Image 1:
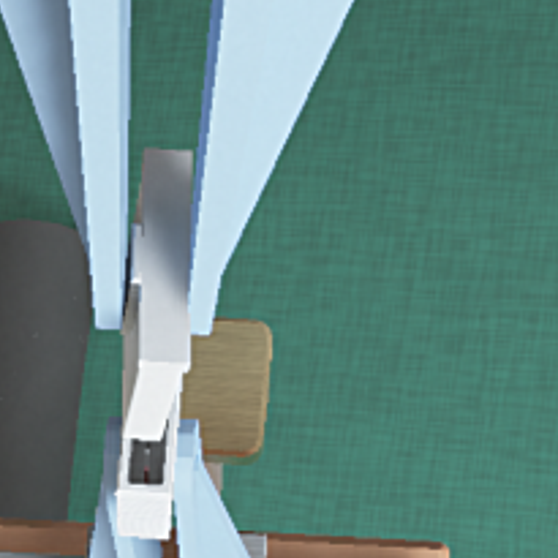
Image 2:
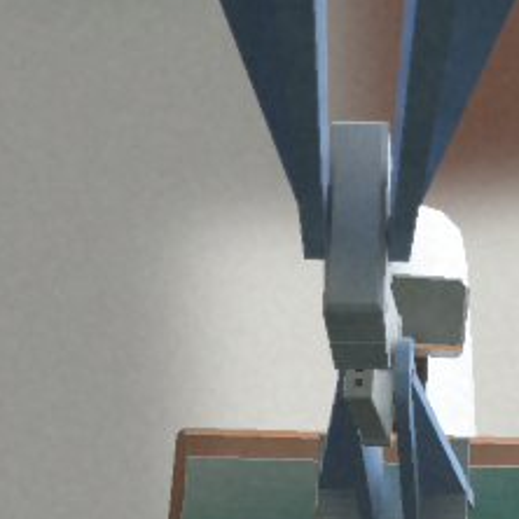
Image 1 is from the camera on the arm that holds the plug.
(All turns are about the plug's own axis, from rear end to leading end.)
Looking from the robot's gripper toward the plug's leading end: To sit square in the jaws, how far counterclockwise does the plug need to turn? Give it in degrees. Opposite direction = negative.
-2
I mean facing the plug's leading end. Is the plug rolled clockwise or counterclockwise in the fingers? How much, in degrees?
clockwise, 2°
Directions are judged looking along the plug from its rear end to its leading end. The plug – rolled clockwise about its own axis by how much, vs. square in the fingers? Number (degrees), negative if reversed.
-2
